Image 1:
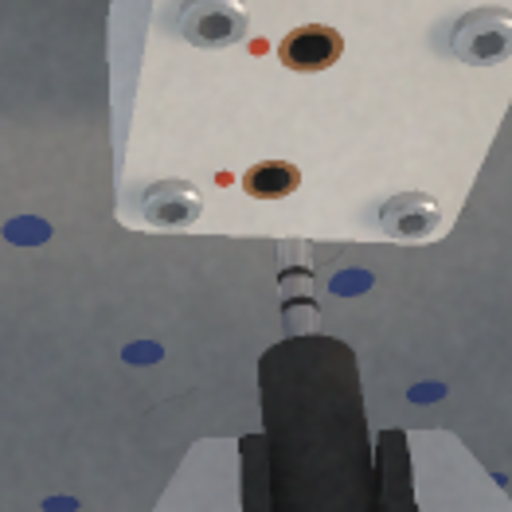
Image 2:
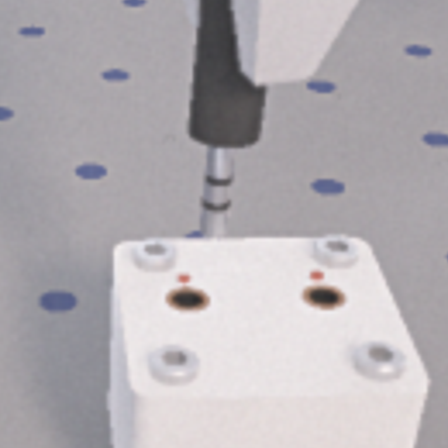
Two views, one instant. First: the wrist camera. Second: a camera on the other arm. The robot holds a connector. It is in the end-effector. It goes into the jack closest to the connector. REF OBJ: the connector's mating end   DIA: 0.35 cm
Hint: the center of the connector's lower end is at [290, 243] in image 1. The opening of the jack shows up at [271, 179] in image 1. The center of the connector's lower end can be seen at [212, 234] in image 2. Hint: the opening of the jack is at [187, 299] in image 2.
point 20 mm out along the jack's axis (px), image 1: [295, 343]
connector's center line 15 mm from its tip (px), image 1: [307, 374]
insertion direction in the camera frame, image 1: [-0.05, -0.74, 0.67]
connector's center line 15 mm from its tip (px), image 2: [224, 125]
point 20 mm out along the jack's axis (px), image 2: [198, 165]
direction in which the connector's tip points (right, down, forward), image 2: [-0.01, 0.80, 0.60]
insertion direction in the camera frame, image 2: [0.01, 0.79, 0.62]
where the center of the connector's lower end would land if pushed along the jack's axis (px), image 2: [206, 300]
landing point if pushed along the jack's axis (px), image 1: [278, 163]
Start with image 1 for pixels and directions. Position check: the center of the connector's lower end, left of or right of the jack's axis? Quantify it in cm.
0.10 cm right
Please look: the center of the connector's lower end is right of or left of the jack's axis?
right
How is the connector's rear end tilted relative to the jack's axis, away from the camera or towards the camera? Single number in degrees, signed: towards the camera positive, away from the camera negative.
2
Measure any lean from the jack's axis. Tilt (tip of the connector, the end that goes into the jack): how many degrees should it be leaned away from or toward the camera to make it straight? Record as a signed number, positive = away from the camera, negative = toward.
-2°
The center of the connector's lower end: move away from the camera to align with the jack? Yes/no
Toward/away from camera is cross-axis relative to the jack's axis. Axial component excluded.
yes
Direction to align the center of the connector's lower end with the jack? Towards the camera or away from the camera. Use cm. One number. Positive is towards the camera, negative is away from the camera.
-0.22
